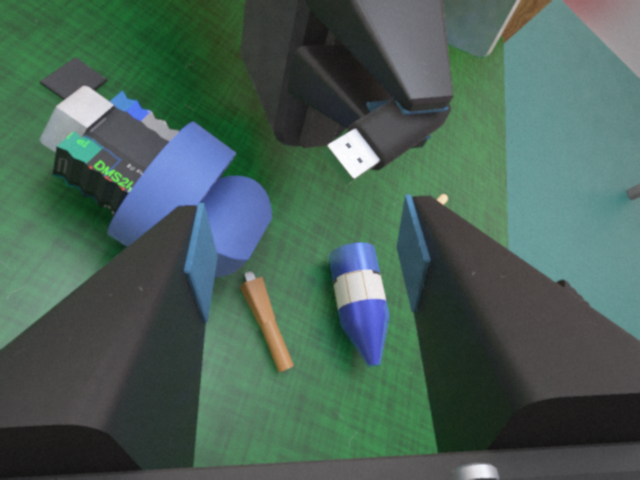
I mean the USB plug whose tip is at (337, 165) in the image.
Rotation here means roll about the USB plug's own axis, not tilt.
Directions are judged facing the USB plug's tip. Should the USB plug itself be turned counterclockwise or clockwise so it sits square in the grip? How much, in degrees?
Counterclockwise, 16°
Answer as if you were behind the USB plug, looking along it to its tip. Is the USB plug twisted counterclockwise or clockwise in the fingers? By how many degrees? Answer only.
Counterclockwise, 16°
